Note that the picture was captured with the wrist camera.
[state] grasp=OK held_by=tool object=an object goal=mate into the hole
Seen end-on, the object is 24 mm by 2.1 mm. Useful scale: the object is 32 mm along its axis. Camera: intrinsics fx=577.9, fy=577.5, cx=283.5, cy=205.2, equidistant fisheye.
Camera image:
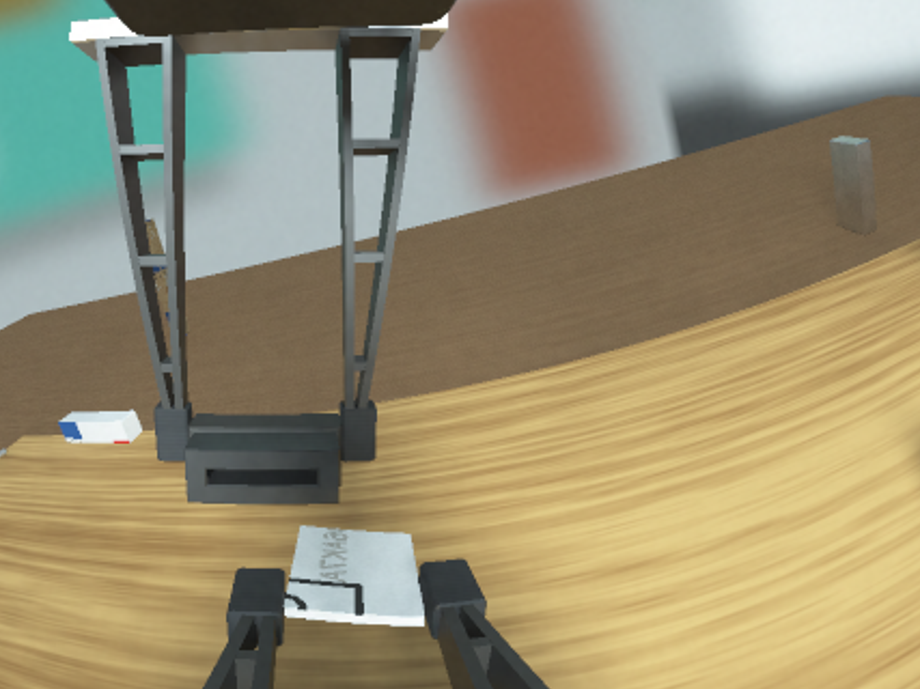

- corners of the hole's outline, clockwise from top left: [206, 470], [317, 470], [317, 485], [207, 484]

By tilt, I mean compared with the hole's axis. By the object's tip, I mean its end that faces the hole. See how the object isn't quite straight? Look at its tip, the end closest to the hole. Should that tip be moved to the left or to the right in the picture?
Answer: Left

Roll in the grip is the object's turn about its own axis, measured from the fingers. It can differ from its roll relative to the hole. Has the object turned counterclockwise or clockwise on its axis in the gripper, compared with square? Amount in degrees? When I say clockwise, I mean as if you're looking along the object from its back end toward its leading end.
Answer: 5.6 degrees clockwise

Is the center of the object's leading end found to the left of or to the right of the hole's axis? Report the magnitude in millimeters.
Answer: 20.4 mm right

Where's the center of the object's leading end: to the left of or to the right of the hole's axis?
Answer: right

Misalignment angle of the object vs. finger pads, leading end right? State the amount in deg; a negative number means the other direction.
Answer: +4.6
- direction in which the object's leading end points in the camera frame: [0.12, 0.06, 0.99]
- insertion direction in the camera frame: [0.02, 0.08, 1.00]
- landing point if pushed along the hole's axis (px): [350, 511]
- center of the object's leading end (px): [355, 534]

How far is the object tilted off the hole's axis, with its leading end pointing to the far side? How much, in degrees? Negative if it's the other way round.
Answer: -1.0
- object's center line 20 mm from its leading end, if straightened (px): [364, 580]

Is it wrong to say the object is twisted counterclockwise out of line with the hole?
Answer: Yes

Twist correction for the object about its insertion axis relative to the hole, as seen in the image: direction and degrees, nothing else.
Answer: counterclockwise 5.7°

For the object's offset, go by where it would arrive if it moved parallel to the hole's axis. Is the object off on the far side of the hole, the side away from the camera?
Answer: Yes

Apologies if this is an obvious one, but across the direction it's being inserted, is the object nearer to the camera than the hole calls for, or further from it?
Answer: further
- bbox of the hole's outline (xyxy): [206, 470, 317, 485]
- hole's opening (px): [261, 478]
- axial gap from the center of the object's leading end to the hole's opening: 11.9 mm
